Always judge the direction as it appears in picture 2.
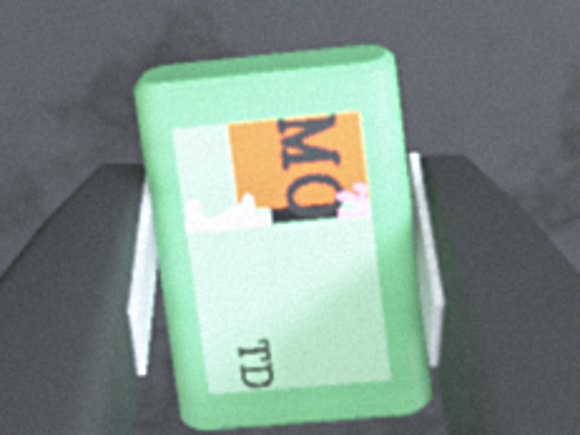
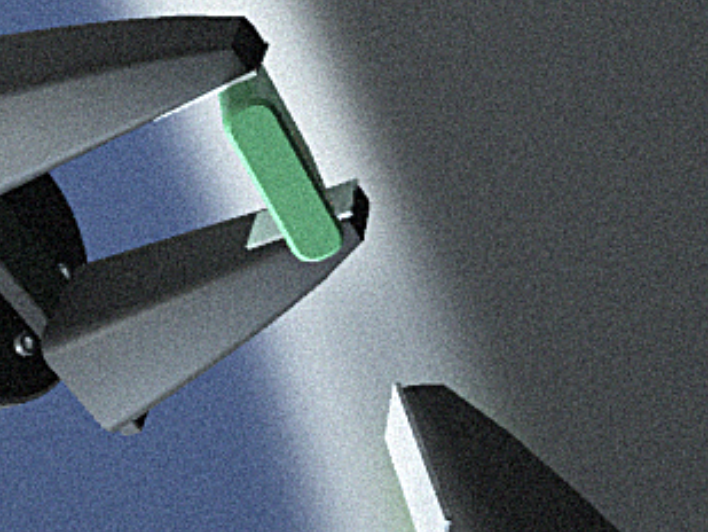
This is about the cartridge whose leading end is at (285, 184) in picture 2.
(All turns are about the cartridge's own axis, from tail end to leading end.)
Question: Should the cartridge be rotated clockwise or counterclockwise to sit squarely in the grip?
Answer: Counterclockwise
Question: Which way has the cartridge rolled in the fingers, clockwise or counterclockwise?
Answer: Clockwise
